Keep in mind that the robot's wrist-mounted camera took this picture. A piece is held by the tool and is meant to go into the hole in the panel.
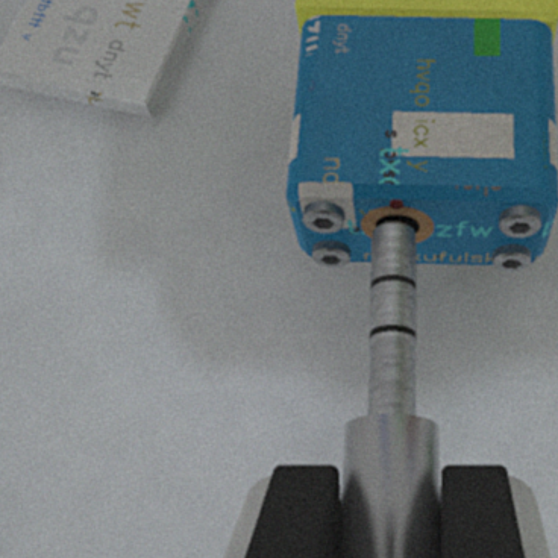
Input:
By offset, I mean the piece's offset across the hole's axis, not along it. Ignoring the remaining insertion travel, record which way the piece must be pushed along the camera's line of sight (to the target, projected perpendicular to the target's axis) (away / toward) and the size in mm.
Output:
Away, 3.4 mm

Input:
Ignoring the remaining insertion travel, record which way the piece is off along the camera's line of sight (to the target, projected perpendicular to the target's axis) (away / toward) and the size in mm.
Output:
Toward, 3.4 mm

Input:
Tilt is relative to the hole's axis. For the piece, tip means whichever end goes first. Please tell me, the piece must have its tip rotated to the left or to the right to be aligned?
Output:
To the right.

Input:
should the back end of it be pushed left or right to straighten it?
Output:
left
